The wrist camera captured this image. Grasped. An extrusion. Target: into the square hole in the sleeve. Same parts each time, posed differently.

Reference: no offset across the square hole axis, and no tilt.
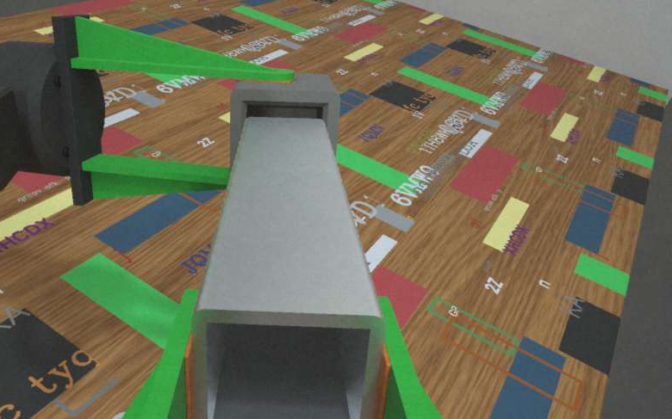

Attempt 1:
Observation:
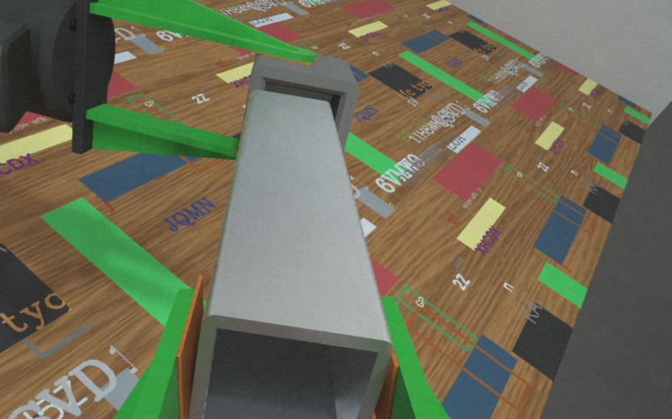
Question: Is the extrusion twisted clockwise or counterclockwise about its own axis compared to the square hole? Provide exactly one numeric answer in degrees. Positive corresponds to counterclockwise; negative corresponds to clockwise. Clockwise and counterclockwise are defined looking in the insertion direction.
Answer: 0.9
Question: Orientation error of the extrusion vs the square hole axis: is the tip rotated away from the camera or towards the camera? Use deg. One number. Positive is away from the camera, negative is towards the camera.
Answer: -0.7
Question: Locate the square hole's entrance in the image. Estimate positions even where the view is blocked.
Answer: (295, 126)
